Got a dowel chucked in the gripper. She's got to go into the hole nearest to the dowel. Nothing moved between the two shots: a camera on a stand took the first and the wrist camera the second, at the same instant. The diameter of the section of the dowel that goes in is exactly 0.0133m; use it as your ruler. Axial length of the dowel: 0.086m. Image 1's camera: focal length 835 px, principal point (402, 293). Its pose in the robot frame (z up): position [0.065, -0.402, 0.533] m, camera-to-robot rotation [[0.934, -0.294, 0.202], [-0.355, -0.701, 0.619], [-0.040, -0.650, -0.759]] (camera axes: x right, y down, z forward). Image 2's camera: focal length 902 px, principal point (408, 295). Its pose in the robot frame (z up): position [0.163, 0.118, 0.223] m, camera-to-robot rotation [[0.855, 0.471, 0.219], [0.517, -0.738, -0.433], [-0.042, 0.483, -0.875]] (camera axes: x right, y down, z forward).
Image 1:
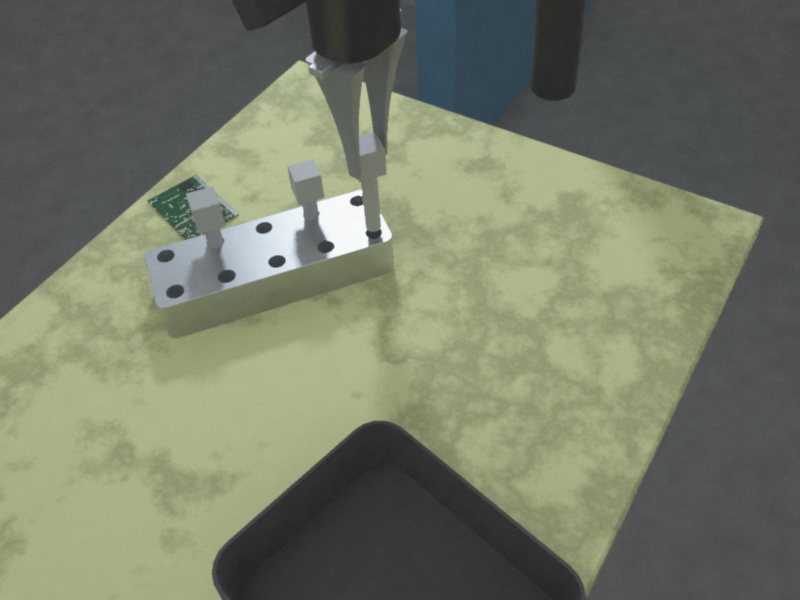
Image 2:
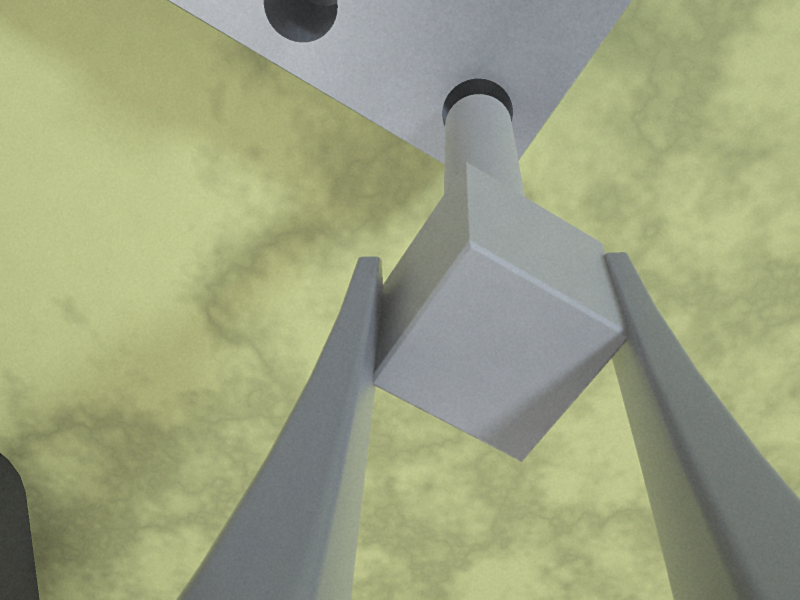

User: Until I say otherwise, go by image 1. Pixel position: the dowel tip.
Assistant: (373, 225)
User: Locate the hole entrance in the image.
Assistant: (373, 232)
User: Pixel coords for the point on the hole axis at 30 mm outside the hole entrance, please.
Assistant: (371, 206)
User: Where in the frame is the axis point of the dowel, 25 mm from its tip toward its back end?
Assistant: (371, 203)
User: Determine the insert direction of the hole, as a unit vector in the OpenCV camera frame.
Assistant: [0.04, 0.65, 0.76]
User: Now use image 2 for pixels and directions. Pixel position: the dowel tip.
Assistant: (478, 126)
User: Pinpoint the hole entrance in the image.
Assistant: (477, 113)
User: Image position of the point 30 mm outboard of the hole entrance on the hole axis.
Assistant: (481, 164)
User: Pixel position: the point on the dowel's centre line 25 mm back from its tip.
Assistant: (481, 172)
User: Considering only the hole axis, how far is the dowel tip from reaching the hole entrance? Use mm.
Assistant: 8 mm
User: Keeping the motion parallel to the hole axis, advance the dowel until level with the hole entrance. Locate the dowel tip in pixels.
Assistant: (477, 114)
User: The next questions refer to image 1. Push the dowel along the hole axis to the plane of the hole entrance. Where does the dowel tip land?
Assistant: (373, 232)
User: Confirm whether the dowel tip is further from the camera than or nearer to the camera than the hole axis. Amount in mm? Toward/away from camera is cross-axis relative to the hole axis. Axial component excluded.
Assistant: 0 mm
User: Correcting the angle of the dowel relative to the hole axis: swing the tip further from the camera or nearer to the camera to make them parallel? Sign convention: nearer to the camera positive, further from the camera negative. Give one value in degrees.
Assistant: 0
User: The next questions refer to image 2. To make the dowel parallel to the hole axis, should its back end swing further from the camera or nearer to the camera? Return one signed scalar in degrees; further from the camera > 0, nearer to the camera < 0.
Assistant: 0
